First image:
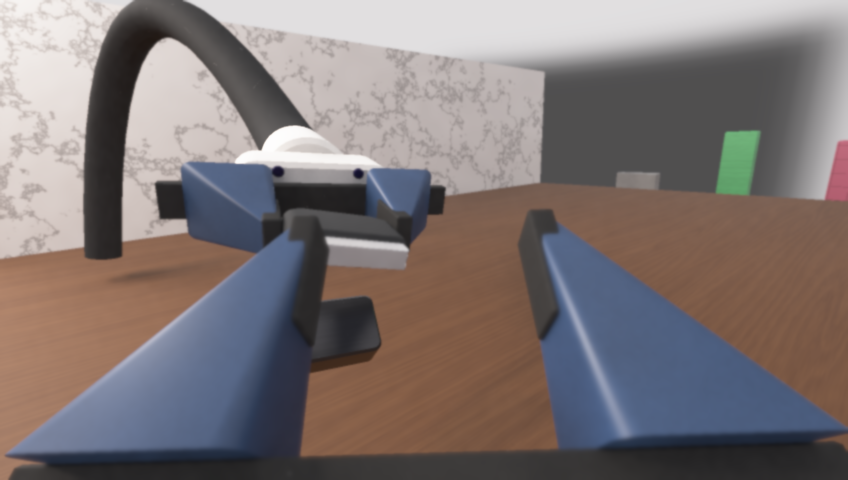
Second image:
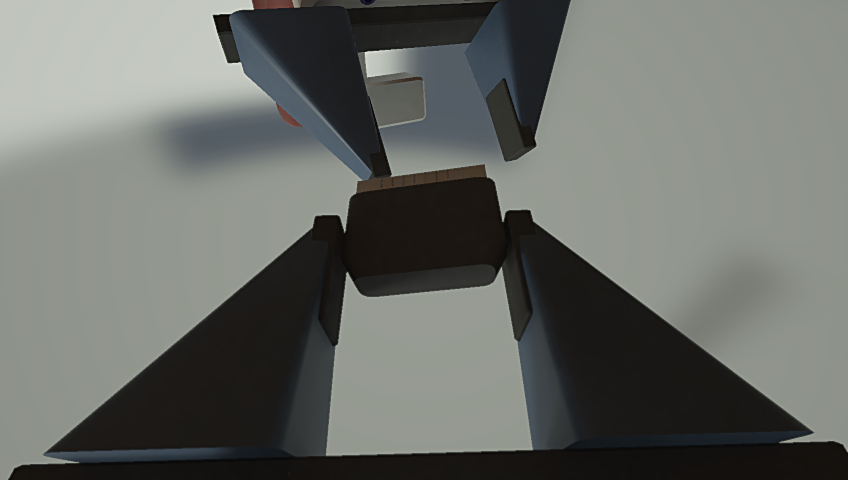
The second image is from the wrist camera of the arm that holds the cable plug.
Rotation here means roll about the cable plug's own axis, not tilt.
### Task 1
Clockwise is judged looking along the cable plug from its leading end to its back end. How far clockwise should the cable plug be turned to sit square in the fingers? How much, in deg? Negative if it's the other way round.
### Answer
-8
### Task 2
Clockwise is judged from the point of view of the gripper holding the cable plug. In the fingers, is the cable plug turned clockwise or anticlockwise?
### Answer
Anticlockwise
